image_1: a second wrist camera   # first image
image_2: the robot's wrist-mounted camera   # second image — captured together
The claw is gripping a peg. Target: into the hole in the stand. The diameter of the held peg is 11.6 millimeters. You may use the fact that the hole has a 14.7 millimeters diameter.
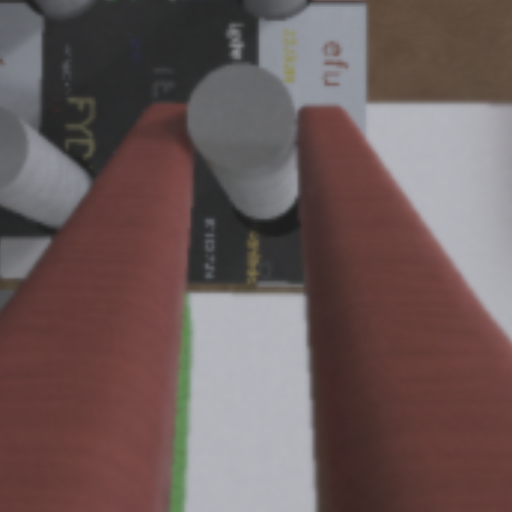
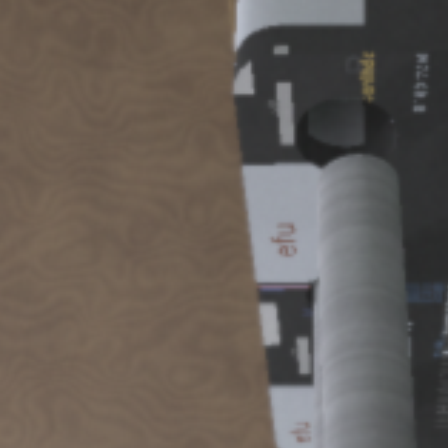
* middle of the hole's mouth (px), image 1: (272, 192)
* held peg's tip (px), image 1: (263, 182)
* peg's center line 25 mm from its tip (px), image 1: (256, 164)
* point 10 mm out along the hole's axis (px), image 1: (272, 186)
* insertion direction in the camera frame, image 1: [0.04, 0.11, 0.99]
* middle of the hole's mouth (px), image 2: (346, 136)
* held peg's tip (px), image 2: (357, 184)
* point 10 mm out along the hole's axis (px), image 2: (346, 191)
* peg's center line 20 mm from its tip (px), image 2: (363, 299)
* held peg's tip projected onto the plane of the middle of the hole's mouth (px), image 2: (357, 141)
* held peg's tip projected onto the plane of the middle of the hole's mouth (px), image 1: (263, 187)
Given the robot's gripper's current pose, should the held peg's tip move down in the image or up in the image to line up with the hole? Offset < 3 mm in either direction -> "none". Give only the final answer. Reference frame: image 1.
none
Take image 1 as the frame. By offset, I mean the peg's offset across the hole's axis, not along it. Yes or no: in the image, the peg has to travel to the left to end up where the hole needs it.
No
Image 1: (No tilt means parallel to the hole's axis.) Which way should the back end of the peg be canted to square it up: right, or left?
It should be canted right.
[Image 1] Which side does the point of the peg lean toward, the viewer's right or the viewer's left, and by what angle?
The viewer's right, 2°
